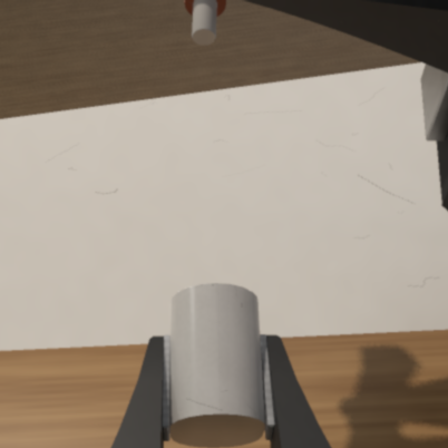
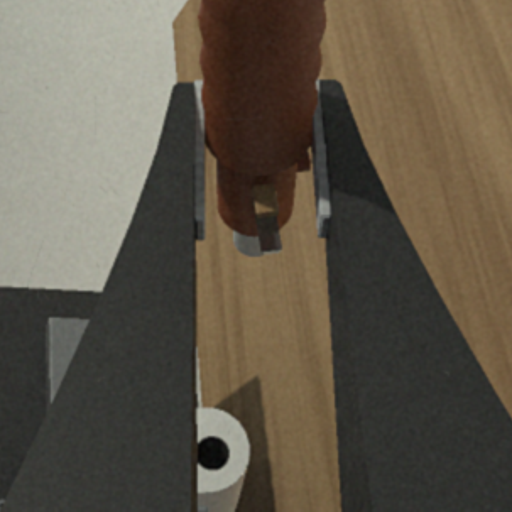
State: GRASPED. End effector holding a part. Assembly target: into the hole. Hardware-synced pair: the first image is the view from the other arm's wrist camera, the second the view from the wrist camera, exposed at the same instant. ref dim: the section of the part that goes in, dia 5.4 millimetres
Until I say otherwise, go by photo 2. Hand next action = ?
Swing the part's tail end 4° to the right and 5° further from the camera, pivoting on its tip. Move the part 0.0014 m nearer to the camera. Then push it straight in.
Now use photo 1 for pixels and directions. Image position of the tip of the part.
(203, 37)
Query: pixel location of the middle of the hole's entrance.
(218, 317)
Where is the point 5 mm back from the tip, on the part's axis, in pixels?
(204, 19)
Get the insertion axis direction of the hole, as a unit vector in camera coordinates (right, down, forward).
[0.01, 0.90, -0.43]
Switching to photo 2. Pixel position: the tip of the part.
(253, 239)
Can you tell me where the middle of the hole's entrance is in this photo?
(212, 453)
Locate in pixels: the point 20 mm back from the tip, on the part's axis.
(257, 155)
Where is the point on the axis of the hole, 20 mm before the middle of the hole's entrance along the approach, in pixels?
(221, 406)
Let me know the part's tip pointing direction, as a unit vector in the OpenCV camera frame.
[0.00, 0.61, 0.79]
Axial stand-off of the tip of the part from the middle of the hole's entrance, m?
0.0686 m
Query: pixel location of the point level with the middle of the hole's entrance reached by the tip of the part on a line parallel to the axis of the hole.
(213, 445)
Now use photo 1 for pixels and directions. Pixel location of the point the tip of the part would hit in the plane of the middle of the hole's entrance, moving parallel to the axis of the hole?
(210, 318)
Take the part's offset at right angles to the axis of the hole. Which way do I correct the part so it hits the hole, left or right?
right
